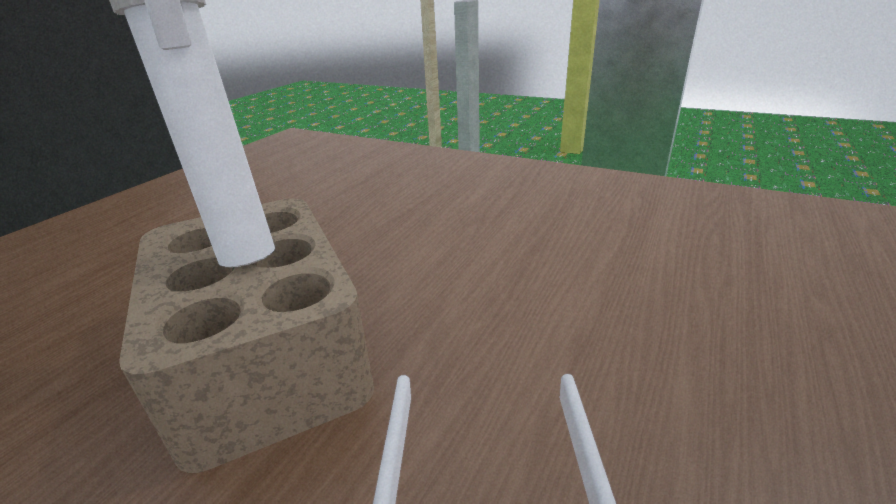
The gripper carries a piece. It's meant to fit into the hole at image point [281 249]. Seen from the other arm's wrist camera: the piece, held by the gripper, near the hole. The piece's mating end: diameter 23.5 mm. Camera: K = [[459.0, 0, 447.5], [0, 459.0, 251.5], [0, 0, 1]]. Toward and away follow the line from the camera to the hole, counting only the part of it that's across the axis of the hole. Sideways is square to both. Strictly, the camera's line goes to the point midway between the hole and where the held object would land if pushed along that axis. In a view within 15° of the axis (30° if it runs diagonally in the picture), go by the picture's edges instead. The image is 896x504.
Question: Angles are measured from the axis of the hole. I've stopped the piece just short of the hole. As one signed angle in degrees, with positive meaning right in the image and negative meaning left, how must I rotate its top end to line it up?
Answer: 2°

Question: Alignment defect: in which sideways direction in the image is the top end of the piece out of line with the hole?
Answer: Left

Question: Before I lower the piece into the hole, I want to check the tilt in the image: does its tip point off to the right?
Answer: Yes

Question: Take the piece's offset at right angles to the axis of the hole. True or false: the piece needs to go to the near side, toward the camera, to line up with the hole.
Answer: False

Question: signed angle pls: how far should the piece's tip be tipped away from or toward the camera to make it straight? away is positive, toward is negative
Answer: +10°

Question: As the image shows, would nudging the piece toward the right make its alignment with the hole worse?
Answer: No
